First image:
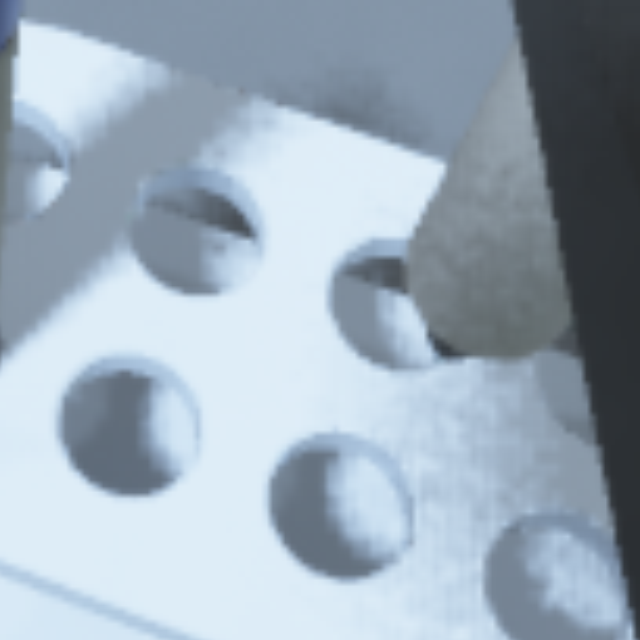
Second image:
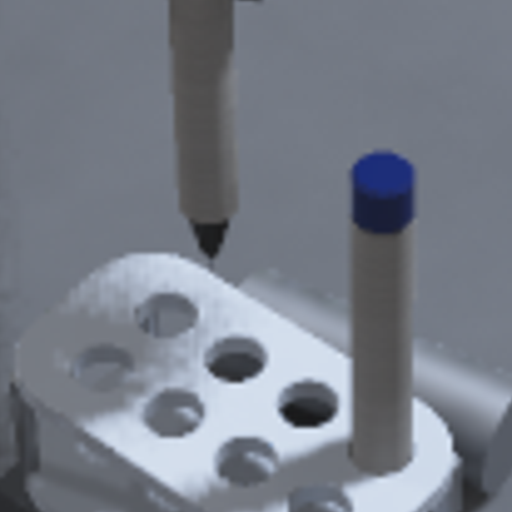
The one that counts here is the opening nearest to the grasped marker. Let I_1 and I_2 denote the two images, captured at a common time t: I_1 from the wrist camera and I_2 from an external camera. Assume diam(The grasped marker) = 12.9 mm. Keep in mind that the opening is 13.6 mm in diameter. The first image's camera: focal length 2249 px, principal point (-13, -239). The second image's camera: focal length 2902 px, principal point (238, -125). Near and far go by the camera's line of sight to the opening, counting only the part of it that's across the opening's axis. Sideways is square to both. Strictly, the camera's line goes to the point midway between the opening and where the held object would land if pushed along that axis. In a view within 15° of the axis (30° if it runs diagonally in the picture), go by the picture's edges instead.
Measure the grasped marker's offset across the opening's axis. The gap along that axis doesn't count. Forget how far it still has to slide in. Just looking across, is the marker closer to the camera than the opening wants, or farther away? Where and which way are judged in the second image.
closer
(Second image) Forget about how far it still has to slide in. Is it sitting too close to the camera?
Yes
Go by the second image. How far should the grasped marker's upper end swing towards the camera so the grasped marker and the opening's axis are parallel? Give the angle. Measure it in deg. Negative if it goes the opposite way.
+1.1
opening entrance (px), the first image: (342, 502)
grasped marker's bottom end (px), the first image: (439, 355)
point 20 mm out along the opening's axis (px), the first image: (379, 437)
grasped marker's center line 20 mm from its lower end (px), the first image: (493, 271)
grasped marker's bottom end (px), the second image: (211, 266)
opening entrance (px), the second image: (235, 357)
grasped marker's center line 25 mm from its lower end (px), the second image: (208, 181)
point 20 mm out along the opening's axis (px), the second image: (233, 295)
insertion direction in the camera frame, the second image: [0.03, 0.79, 0.62]
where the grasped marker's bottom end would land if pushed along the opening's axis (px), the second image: (216, 364)
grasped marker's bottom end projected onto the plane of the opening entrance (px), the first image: (375, 466)
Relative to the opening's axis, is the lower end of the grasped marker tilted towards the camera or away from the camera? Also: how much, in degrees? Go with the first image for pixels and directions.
0.7 degrees away
